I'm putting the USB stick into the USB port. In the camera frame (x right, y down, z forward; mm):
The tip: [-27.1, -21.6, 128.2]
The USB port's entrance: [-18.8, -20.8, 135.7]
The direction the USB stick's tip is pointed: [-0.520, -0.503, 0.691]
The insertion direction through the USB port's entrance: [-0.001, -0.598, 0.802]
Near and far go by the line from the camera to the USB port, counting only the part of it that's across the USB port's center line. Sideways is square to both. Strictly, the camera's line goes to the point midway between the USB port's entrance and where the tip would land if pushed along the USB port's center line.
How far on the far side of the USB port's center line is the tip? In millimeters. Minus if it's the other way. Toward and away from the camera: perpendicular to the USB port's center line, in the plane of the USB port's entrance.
-1.9
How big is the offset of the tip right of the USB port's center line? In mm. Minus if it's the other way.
-9.6
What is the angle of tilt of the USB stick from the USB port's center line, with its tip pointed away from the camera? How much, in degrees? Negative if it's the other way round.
12
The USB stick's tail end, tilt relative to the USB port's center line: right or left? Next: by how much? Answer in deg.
Right, 29°
